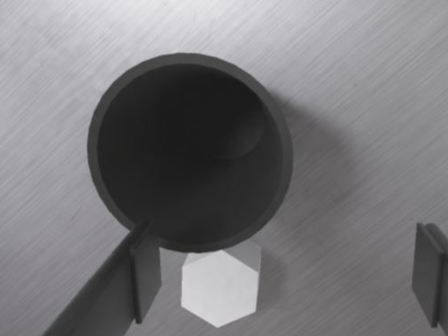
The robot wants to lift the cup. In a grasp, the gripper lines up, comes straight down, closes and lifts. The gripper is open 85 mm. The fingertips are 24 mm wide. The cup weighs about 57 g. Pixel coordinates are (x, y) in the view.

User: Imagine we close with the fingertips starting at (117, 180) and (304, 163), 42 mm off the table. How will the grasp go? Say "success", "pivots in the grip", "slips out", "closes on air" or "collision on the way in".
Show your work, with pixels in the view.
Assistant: Way in: clear.
The fingers overlap it by 45 mm from their tips.
Width at the pads: 65 mm
Once gripped, the pads press on it about 10° from head-on.
Weight: about 57 g
Center of mass: (211, 133), 19 mm horizontally from the middle of where it's gripped
The pads can hold that.
Answer: success
